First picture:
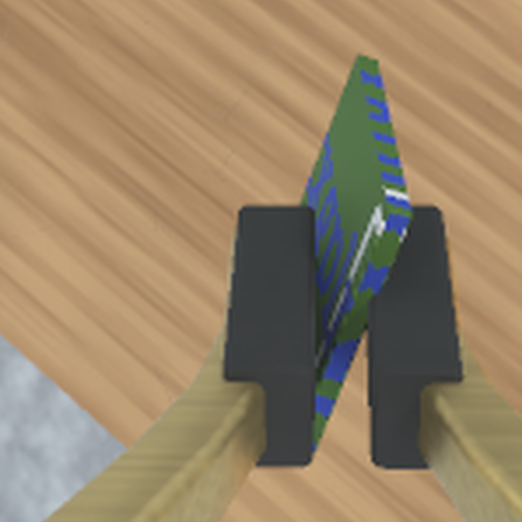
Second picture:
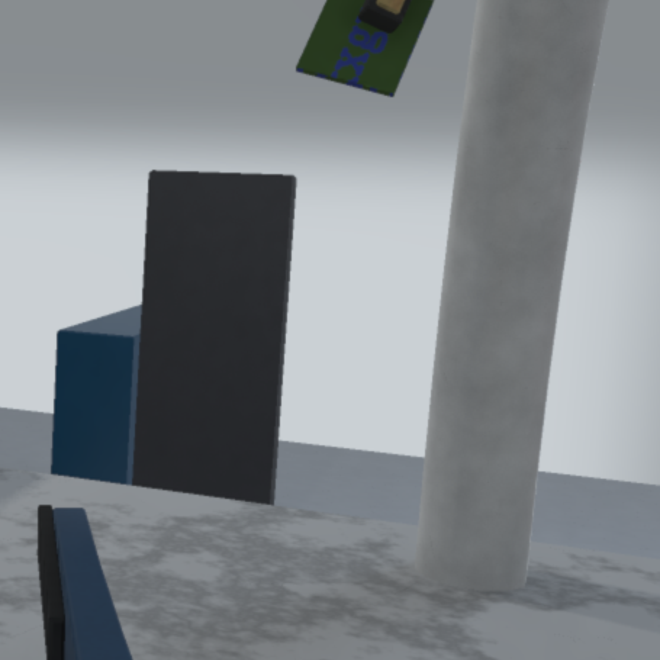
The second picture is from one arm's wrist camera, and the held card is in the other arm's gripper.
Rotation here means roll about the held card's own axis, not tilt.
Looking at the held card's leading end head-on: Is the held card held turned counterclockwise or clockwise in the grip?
counterclockwise

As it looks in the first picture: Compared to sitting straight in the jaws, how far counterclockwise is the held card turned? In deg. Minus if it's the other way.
-20

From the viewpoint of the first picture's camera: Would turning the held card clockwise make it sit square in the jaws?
no

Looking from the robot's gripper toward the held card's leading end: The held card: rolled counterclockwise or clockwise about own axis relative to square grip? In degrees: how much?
clockwise, 20°
